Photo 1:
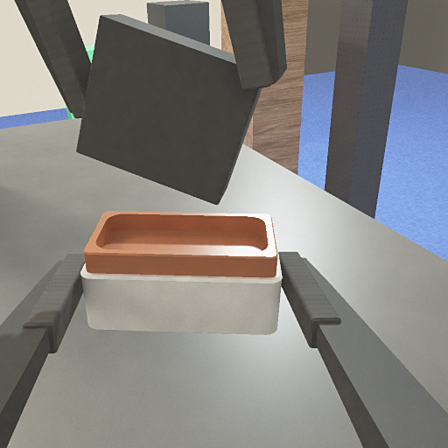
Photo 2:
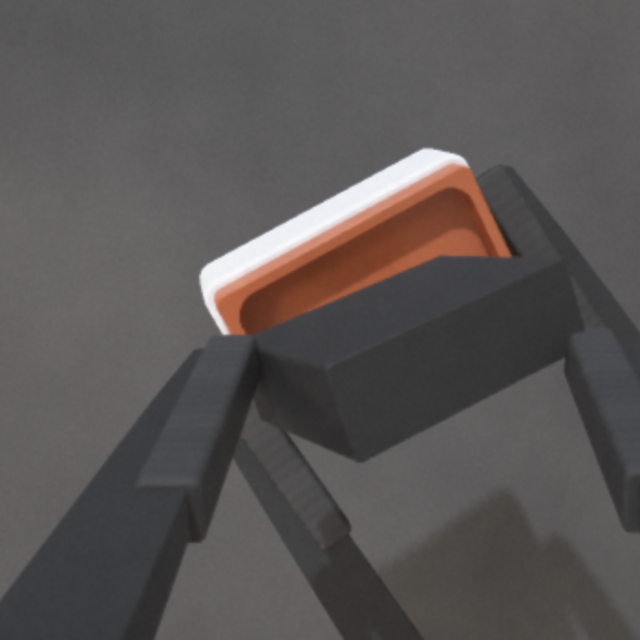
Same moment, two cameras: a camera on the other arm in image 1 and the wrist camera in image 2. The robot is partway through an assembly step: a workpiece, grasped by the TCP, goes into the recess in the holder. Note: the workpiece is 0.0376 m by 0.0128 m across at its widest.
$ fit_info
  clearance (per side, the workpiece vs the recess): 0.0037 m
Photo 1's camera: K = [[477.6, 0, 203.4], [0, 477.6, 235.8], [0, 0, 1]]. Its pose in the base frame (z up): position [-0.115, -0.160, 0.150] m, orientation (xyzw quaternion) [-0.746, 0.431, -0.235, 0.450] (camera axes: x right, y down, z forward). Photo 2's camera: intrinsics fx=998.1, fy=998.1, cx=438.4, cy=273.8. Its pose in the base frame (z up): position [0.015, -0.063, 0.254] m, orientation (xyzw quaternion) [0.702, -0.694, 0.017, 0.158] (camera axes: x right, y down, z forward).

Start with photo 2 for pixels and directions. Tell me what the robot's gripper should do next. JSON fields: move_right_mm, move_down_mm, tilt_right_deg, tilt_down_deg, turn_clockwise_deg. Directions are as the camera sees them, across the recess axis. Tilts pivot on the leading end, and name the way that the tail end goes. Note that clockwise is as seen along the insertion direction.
{"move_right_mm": 6.6, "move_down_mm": -2.9, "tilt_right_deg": -15, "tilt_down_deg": 8, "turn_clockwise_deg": -10}

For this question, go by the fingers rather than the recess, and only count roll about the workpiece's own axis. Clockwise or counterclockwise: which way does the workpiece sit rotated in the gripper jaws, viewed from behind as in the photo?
Counterclockwise
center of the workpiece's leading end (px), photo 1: (153,170)
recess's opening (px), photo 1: (183,231)
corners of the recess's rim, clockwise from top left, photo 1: (109,213), (264,216), (269,253), (91,249)
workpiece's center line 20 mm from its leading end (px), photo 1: (174,94)
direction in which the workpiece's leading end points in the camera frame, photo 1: [-0.29, 0.83, 0.48]
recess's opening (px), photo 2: (374,291)
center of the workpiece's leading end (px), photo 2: (357,334)
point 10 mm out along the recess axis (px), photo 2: (387,303)
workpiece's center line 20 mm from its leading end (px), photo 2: (421,346)
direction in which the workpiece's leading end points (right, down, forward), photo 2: [-0.51, -0.03, 0.86]
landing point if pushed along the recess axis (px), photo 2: (337,310)
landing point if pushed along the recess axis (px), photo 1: (157,230)
